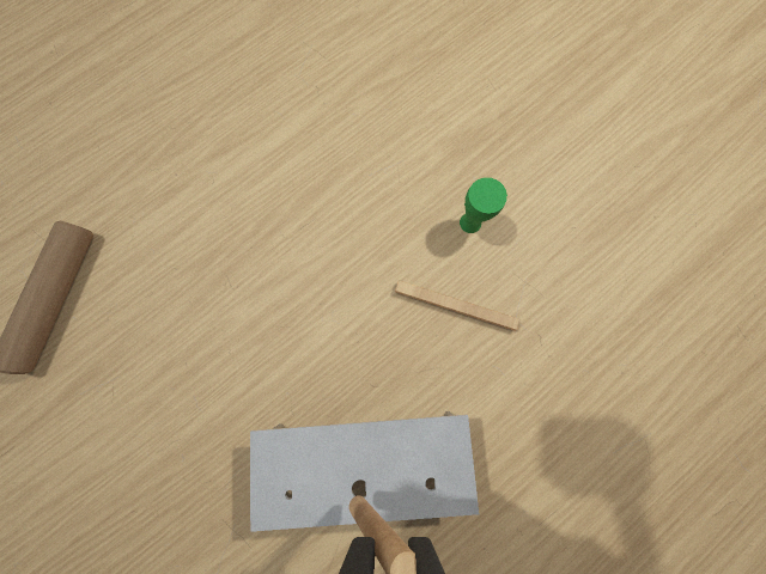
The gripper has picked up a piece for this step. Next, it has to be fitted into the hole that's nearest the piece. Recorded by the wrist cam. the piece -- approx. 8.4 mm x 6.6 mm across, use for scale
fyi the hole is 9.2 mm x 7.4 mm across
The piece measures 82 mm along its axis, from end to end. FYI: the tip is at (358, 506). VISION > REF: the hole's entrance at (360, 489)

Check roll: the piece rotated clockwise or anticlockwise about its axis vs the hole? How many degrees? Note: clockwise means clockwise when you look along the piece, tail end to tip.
clockwise, 4 degrees
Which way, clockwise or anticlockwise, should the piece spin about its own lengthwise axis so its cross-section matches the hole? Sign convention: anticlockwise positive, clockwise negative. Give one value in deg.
4
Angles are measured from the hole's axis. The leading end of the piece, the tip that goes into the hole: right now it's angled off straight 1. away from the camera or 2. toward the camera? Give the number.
1
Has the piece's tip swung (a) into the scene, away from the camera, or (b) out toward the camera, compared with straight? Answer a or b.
a
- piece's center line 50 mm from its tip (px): (380, 536)
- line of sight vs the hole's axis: 20 degrees
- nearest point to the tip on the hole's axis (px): (356, 507)
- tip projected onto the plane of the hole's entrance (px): (361, 488)
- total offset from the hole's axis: 1.0 mm
